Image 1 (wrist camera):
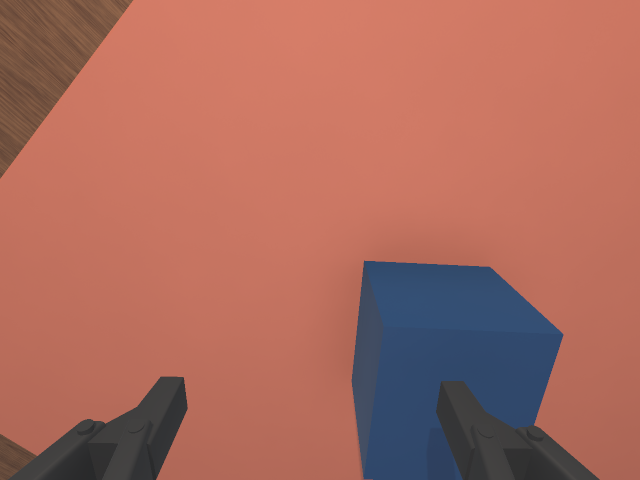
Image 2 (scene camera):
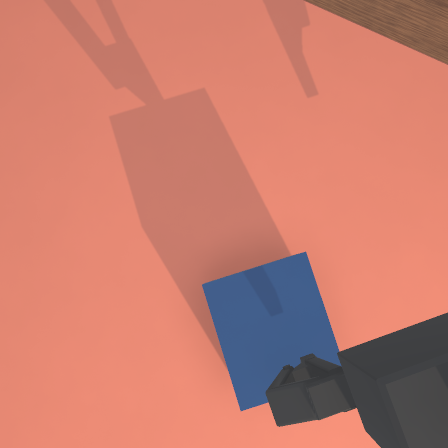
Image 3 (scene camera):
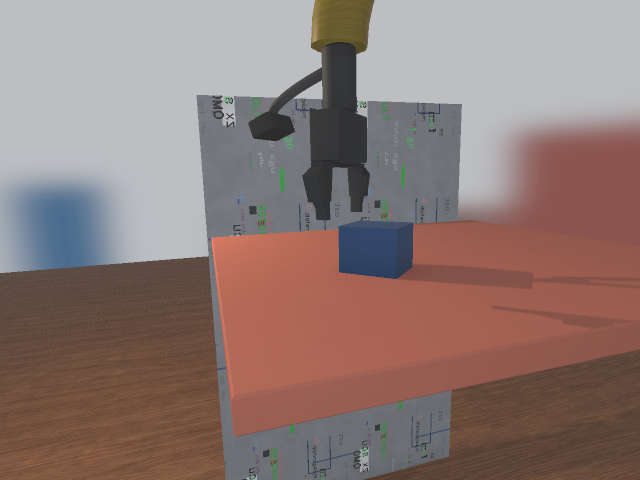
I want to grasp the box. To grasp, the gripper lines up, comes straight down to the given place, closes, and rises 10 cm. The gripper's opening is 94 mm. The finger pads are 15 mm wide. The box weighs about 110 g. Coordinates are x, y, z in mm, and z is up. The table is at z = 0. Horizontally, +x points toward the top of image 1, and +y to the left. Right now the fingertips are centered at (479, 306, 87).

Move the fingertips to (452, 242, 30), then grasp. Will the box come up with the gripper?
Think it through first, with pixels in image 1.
Open fingertips: (346, 357) and (518, 360)
Their height above the table: 30 mm
Way in: clear.
The fingers overlap it by 38 mm from their tips.
Width at the pads: 75 mm
Once gripped, the pads press on it head-on.
Weight: about 110 g
Center of mass: (432, 363), 1 mm horizontally from the middle of where it's gripped
The pads can hold that.
Answer: Yes
